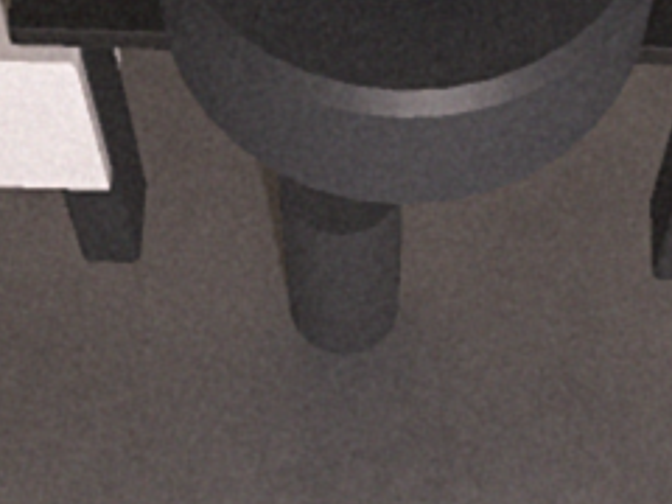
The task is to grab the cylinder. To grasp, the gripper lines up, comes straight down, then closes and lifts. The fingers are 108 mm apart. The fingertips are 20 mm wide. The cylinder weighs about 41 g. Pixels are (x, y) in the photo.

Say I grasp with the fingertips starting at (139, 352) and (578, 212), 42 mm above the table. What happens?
It's held firmly, and lifts cleanly.
